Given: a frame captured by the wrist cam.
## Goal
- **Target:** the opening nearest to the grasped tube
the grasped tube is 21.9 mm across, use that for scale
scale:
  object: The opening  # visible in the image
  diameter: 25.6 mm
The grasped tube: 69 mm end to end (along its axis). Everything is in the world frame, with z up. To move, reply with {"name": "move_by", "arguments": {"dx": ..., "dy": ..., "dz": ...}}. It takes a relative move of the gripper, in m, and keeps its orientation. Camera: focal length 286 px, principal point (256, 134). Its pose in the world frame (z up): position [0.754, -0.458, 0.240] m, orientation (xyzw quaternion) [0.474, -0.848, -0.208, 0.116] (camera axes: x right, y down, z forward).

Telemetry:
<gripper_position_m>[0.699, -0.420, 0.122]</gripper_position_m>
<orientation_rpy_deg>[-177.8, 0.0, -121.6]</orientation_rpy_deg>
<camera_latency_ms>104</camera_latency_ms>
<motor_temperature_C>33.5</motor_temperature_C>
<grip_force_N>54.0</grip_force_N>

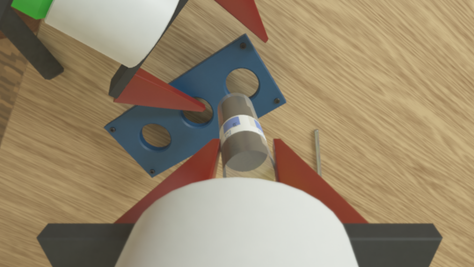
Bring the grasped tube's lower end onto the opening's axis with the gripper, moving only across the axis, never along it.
{"name": "move_by", "arguments": {"dx": -0.001, "dy": -0.002, "dz": 0.000}}
